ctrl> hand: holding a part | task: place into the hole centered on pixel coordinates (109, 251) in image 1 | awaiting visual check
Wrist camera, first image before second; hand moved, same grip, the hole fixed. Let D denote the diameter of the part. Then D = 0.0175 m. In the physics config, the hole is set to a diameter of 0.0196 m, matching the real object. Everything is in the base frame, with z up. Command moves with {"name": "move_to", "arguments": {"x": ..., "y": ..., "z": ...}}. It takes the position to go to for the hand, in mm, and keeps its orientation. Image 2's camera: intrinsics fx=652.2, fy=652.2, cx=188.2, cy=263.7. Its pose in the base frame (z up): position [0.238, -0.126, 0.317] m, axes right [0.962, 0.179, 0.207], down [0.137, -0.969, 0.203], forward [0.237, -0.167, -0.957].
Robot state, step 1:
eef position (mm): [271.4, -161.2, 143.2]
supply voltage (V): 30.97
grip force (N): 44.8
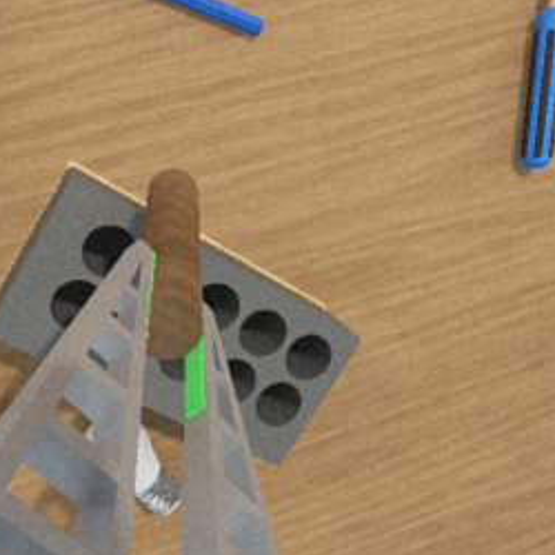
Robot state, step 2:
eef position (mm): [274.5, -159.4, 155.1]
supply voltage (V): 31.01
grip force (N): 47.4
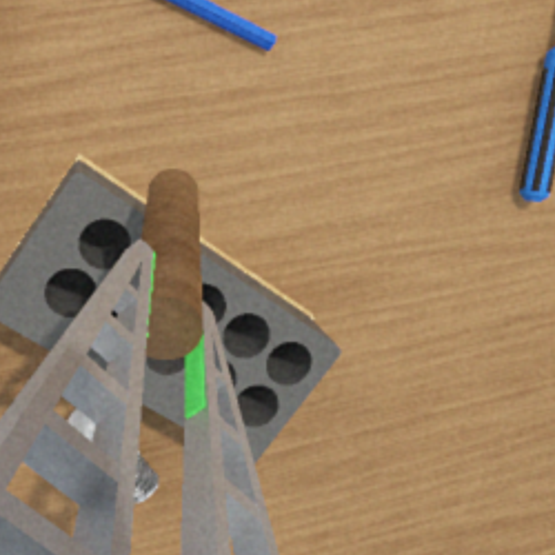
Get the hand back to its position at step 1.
{"name": "move_to", "arguments": {"x": 271.4, "y": -161.2, "z": 143.2}}
